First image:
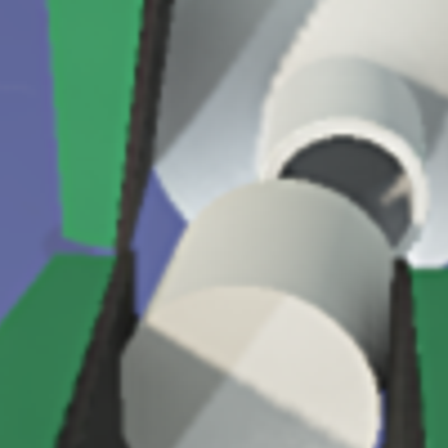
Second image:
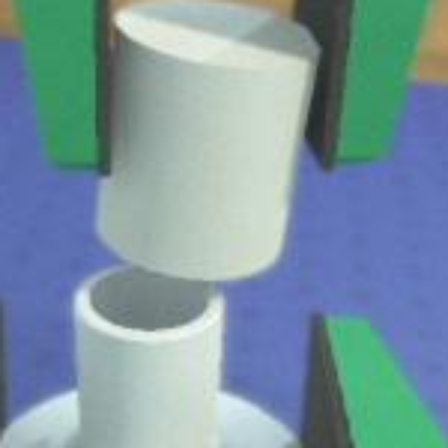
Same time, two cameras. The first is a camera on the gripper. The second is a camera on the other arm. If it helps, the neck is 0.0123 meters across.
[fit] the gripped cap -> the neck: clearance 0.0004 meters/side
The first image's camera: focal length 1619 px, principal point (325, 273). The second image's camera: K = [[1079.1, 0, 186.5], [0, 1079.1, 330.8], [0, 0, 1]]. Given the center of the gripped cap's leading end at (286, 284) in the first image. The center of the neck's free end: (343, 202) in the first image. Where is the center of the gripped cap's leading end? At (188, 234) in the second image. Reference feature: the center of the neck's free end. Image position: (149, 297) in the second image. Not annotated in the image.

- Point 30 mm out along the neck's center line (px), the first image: (342, 415)
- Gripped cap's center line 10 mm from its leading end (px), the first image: (265, 348)
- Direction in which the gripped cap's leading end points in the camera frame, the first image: [0.11, -0.40, 0.91]
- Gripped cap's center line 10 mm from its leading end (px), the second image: (204, 125)
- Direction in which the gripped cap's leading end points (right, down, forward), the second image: [-0.13, 0.83, 0.54]
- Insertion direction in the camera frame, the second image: [-0.03, 0.83, 0.55]
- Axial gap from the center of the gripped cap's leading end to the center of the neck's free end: 3 mm
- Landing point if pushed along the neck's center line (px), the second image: (187, 265)
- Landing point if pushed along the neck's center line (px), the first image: (287, 266)

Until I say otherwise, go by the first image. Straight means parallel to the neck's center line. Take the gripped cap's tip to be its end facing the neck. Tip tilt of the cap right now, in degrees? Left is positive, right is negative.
-6°

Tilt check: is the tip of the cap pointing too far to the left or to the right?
right

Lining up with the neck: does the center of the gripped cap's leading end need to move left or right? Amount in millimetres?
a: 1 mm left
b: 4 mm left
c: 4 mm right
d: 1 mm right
c

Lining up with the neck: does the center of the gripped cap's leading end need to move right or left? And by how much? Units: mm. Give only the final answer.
4 mm right

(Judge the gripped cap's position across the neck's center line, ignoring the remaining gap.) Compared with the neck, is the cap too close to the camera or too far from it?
Too far

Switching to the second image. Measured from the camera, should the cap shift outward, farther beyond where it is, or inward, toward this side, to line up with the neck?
Inward

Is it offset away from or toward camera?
Away
